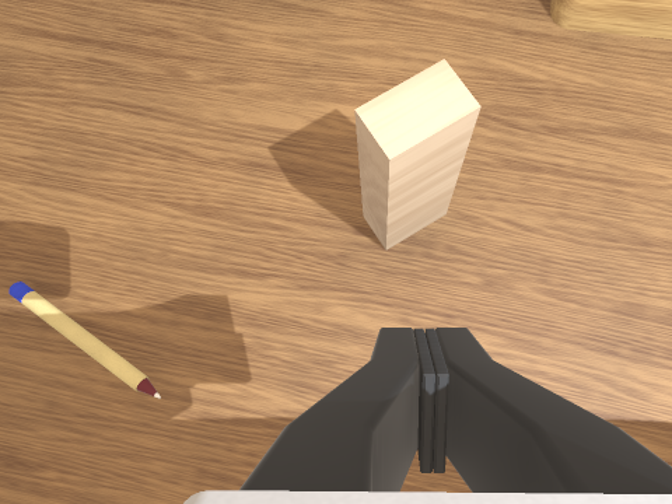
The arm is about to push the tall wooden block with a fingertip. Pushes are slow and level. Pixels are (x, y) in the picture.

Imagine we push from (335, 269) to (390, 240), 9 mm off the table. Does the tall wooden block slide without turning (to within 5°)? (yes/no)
no
